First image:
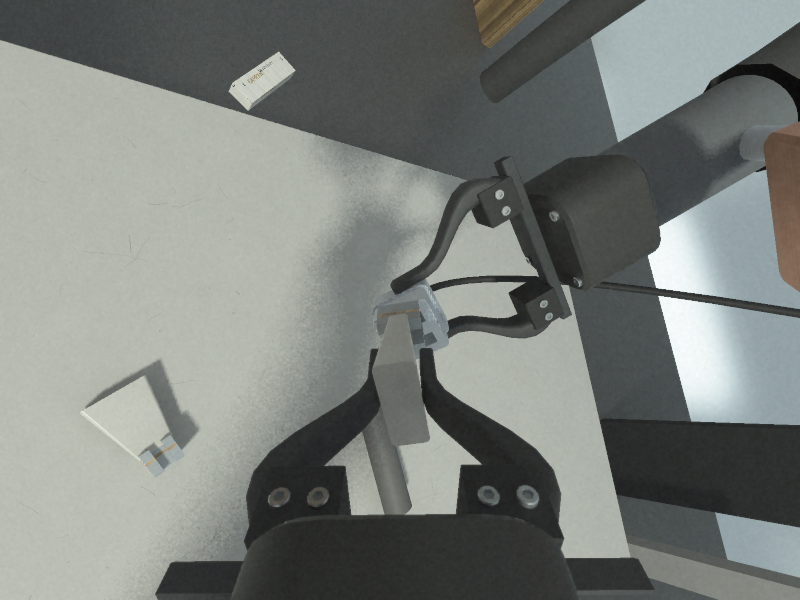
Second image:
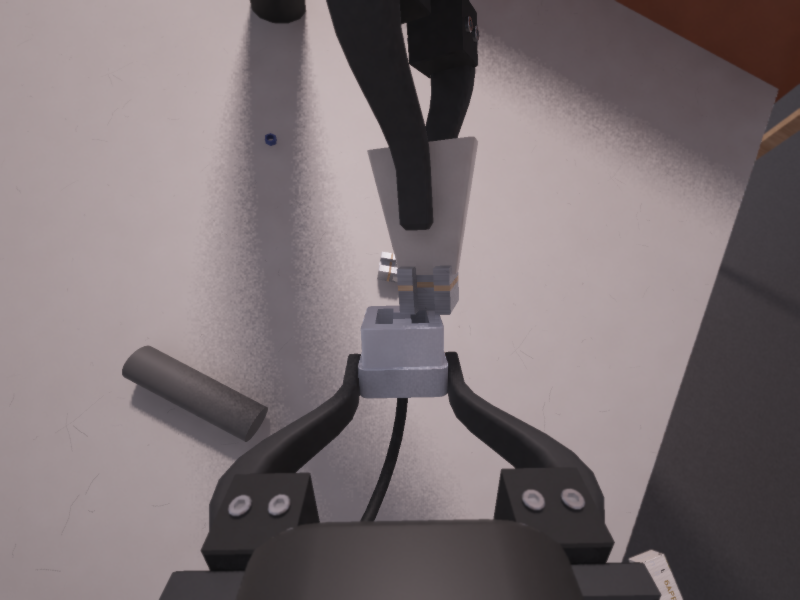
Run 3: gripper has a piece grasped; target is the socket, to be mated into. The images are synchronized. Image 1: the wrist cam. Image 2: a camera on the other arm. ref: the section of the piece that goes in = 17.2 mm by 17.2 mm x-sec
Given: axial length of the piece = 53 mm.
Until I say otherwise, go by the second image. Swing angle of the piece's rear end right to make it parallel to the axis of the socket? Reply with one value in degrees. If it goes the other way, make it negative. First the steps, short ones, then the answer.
Tip at (430, 307)
20 mm back along its center line: (427, 250)
If it were straight, that would be at (430, 250)
The difference has a component of 3.0 px left
At about 2.98 px/mm, that's 3.0 / 2.98 = 1.0 mm
Its rear end leans asin(1.0 / 20) = 3° that way, so its tip points right
Answer: 3
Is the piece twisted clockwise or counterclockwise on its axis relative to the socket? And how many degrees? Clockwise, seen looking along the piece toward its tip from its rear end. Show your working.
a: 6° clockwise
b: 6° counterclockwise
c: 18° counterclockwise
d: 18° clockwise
Across its tip, its midline runs from (408, 307) to (454, 308)
Matched to the socket, that would run from (407, 309) to (454, 306)
So it's rolled about 18° clockwise
Answer: d
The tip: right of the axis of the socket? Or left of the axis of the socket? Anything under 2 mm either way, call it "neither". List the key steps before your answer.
Tip at (430, 307), socket at (401, 315)
Gap along the axis ≈ 2.7 mm
Pushed straight in, it lands at (430, 315)
Its miss has a component of 28.9 px right
Scale that way ≈ 2.83 px/mm
Offset = 28.9 / 2.83 = 10.2 mm
Answer: right
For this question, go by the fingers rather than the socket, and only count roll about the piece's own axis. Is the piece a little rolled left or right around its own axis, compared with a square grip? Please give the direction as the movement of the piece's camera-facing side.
right
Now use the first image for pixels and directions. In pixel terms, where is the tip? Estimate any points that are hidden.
(401, 319)
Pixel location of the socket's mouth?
(411, 334)
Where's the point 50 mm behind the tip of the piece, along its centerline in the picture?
(402, 400)
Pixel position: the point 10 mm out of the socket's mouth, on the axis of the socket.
(411, 346)
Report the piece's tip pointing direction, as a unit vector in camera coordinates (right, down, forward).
[0.00, -0.46, 0.89]
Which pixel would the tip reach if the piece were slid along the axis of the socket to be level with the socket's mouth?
(401, 316)
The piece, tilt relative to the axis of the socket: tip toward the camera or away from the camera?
toward
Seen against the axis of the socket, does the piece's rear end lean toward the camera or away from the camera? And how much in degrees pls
away, 3°
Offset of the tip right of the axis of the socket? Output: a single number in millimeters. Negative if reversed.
-4.3
